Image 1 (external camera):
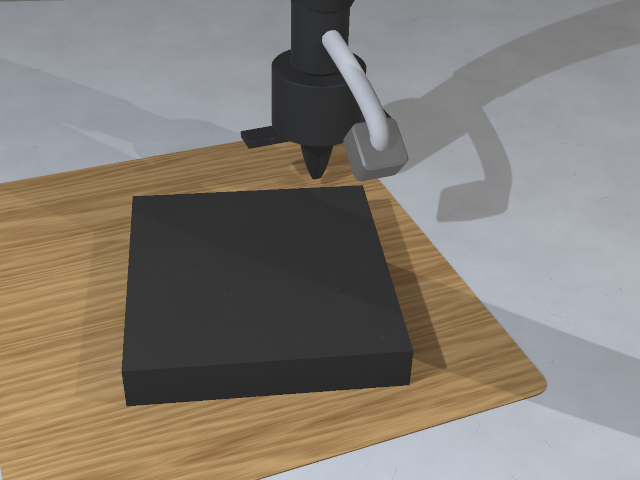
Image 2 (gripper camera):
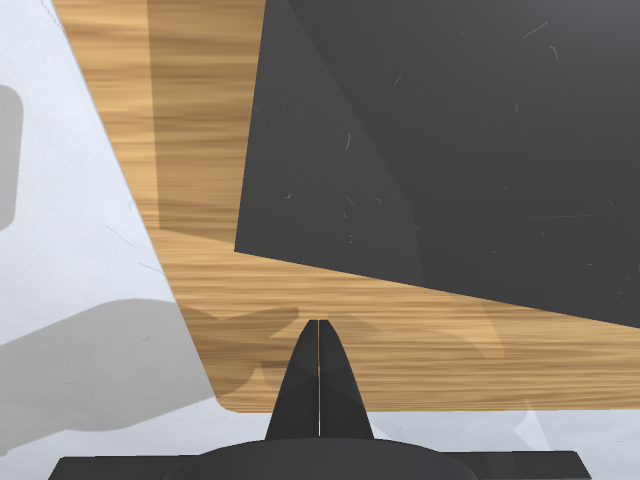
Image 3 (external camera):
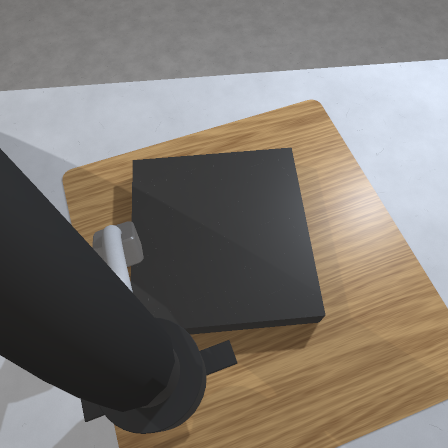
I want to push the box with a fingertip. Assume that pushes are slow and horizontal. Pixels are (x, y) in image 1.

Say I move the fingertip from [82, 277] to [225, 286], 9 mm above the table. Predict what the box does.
It slides along with almost no turn.
